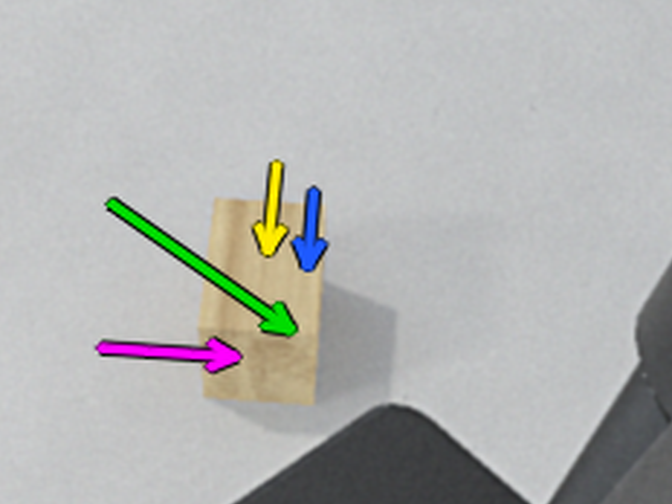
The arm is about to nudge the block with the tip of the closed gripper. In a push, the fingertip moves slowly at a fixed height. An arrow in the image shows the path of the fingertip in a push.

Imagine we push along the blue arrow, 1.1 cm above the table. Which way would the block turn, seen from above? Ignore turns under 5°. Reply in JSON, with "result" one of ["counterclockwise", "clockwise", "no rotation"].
{"result": "clockwise"}

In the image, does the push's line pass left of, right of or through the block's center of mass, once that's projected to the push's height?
Right of it

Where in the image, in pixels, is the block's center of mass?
[264, 302]

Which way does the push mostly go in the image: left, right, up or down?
down

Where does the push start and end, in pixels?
From [313, 192] to [307, 265]
